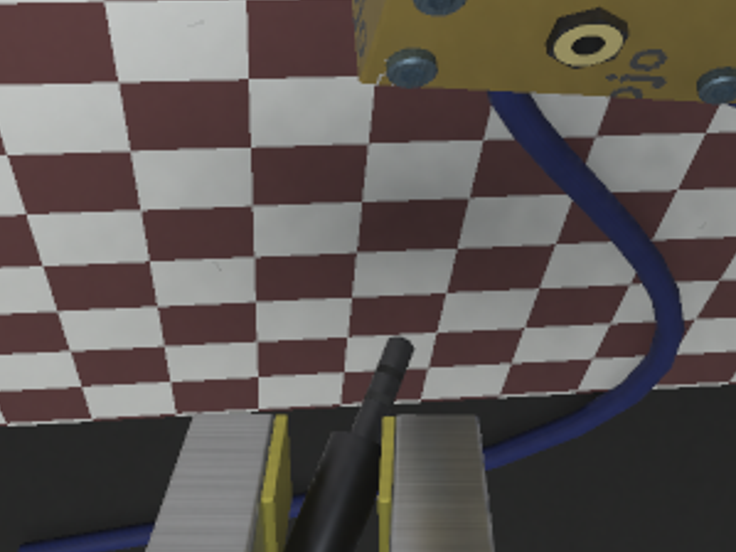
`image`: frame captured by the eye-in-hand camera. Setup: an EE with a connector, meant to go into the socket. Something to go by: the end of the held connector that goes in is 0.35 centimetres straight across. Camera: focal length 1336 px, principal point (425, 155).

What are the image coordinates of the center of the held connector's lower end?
(402, 341)

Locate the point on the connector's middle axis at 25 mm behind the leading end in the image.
(326, 535)

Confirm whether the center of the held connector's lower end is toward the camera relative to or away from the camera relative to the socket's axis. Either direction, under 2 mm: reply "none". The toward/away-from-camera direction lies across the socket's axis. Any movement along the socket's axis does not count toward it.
away

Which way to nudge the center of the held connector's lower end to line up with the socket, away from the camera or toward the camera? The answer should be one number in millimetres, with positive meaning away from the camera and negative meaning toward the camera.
-16.1

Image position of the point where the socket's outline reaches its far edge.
(588, 54)

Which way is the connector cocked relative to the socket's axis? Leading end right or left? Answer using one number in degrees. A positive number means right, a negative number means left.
25

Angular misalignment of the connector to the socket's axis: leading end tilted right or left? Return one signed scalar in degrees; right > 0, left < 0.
25

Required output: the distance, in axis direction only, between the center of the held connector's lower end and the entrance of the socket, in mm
28.1 mm

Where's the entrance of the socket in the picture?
(588, 45)

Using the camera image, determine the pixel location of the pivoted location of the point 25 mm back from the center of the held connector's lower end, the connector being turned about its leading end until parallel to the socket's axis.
(422, 546)

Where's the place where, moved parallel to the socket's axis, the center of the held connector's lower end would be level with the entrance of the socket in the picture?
(383, 145)

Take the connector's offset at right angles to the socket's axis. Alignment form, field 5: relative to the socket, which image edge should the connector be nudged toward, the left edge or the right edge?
Right edge

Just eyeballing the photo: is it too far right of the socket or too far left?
It's too far left.
